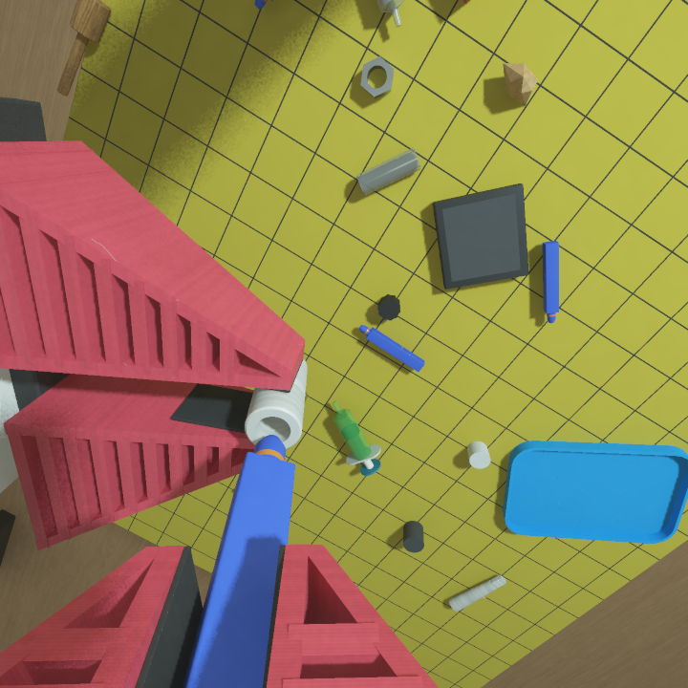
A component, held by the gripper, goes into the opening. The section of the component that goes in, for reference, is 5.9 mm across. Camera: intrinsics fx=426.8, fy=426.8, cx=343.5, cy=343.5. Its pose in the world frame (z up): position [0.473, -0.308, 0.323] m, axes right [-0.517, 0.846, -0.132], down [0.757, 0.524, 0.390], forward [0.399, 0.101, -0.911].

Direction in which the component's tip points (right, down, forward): [-0.03, -0.44, 0.90]
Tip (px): [271, 441]

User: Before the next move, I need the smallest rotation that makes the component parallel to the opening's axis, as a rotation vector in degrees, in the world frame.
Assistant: [-1, 2, 0]

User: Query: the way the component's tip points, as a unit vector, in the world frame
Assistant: [0.04, -0.17, -0.99]

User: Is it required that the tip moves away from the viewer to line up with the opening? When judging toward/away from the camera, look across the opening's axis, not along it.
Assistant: No

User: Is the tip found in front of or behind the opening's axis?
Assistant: Behind

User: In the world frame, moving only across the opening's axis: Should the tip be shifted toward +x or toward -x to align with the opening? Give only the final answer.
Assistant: -x
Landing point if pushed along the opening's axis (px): [272, 440]
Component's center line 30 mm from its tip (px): [243, 590]

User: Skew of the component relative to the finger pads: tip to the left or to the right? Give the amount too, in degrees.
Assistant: 0°

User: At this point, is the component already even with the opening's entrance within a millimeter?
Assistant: Yes
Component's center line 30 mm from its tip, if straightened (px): [244, 596]
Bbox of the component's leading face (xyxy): [263, 434, 280, 448]

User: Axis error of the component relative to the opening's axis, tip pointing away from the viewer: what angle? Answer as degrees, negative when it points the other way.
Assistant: 2

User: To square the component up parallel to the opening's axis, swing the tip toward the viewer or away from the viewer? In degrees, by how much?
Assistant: Toward, 2°
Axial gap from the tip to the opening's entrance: 0.2 mm
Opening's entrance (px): [273, 430]
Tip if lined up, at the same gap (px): [273, 431]
